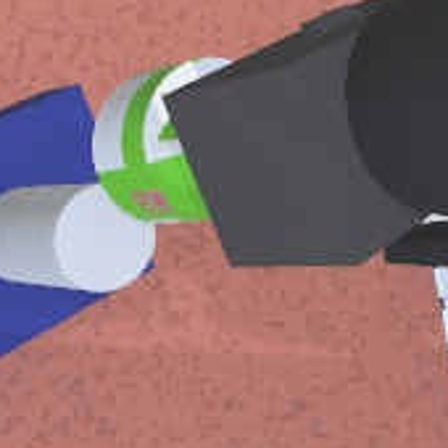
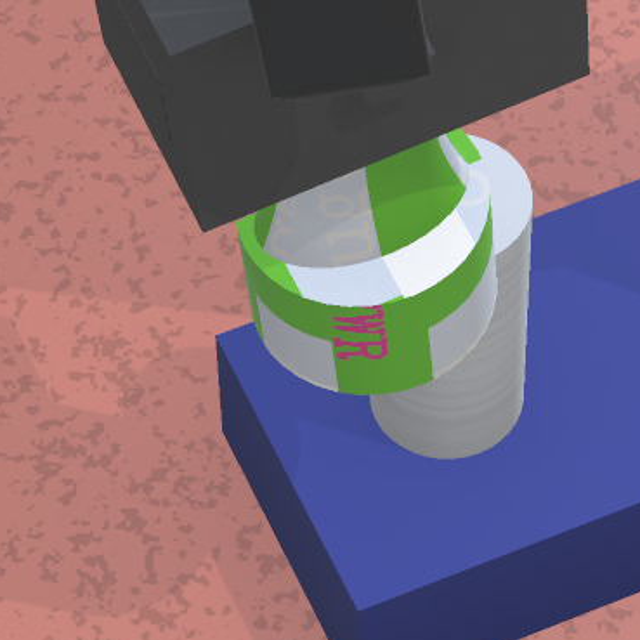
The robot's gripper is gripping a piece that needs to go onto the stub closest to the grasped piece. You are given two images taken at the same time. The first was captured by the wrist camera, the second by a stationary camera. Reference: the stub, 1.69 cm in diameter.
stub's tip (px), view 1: [106, 236]
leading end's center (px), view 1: [162, 145]
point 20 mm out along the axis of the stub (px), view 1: [163, 238]
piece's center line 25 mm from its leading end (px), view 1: [248, 131]
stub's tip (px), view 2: [449, 198]
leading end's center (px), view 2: [373, 291]
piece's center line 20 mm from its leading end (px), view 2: [358, 176]
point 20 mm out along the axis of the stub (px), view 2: [451, 75]
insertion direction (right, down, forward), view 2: [0.03, 0.53, 0.84]
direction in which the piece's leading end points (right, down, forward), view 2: [0.09, 0.50, 0.86]
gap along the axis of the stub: 3 mm
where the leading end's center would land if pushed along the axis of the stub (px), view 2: [373, 311]
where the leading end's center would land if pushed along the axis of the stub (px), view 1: [152, 146]
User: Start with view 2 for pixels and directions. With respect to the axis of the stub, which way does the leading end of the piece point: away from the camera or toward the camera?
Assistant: away
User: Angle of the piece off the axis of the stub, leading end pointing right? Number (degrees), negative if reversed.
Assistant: +3
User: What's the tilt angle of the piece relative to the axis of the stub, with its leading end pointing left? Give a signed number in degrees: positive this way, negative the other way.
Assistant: -3
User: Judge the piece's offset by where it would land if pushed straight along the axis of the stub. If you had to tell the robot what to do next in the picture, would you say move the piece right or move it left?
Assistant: I'd say move it right.
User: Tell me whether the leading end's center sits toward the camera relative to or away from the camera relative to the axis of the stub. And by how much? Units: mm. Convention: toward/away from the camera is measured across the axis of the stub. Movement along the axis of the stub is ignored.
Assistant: 14 mm toward
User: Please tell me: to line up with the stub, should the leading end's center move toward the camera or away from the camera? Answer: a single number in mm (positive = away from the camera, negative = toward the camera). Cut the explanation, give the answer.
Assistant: +14
